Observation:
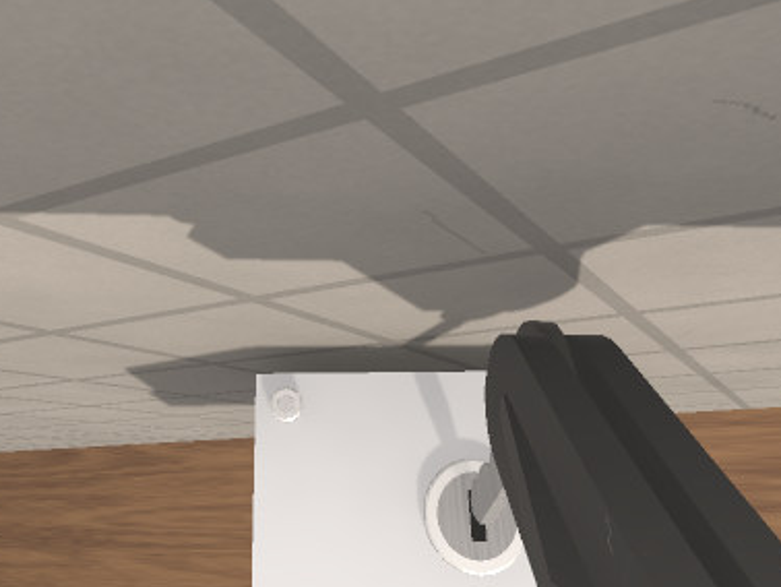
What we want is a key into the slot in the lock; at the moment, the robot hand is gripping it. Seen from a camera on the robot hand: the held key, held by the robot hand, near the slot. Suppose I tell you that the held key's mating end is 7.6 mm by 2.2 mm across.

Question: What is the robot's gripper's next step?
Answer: Tilt the key's rear end 4° left and 21° down in the image, pivoting on its leading end. Shift the key 1 mm down in the image. Then slide it straight in.
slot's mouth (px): (477, 515)
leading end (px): (478, 506)
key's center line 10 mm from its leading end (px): (492, 482)
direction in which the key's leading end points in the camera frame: [-0.09, 0.71, 0.70]

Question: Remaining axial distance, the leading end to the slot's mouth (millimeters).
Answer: Unclear from nearly end-on: probably 0 to 5 mm. A side view would help.
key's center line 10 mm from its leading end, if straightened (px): (491, 508)
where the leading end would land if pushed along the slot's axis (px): (476, 506)
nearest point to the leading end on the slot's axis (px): (479, 515)
